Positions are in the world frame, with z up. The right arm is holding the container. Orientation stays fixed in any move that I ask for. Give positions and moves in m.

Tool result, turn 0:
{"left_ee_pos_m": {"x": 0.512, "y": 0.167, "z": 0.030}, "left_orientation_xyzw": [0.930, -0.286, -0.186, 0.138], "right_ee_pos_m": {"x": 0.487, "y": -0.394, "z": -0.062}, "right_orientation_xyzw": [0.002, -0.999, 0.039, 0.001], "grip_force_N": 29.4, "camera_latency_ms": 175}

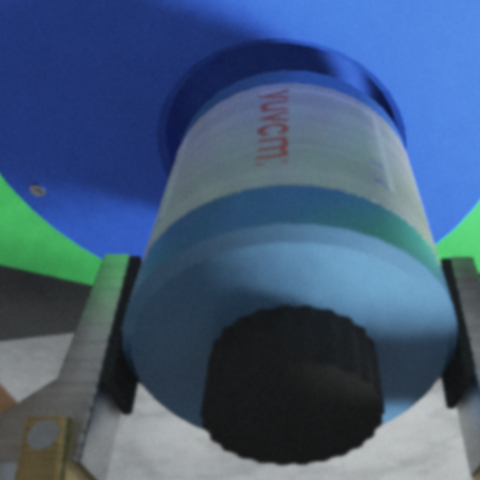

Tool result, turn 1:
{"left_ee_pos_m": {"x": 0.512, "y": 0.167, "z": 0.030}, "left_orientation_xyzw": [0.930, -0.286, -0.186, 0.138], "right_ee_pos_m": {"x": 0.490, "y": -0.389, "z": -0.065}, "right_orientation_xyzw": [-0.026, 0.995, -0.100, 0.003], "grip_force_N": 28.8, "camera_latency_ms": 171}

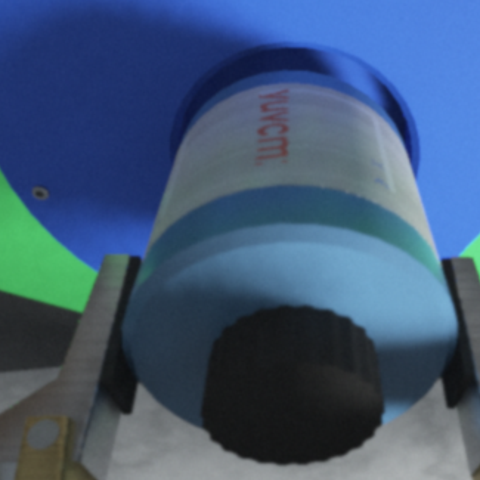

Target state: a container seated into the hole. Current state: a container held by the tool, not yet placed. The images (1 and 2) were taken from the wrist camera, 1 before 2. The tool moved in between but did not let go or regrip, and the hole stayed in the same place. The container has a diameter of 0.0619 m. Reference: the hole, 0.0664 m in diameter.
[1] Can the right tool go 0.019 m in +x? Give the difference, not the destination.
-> {"x": 0.019, "y": 0.000, "z": 0.000}
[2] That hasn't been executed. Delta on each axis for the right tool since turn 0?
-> {"x": 0.003, "y": 0.005, "z": -0.003}
